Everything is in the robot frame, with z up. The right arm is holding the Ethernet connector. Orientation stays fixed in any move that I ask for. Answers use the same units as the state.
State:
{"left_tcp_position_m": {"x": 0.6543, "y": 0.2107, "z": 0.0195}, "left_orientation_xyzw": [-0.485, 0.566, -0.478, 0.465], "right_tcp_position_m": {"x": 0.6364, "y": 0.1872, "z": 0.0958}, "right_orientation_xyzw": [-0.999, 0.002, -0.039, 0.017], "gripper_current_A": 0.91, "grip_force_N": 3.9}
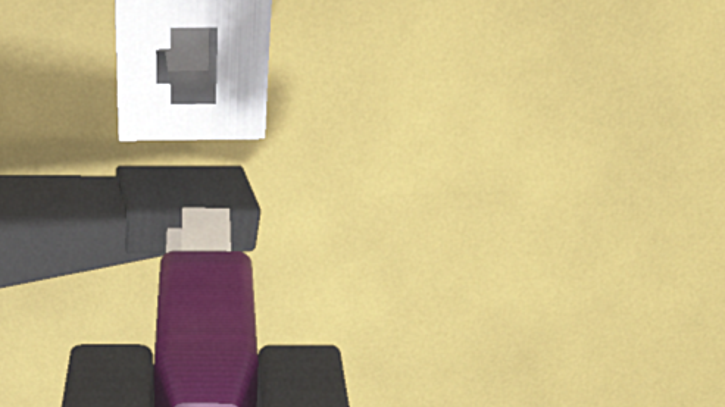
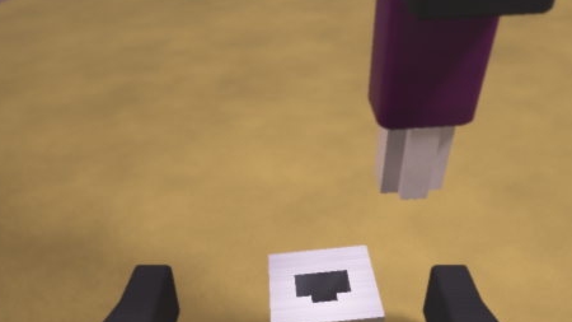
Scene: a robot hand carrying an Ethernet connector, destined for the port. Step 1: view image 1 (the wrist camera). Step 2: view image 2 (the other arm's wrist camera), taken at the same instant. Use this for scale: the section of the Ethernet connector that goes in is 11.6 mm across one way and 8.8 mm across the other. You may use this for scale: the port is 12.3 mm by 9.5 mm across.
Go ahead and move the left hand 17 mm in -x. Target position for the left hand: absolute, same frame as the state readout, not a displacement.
{"x": 0.6373, "y": 0.2107, "z": 0.0195}
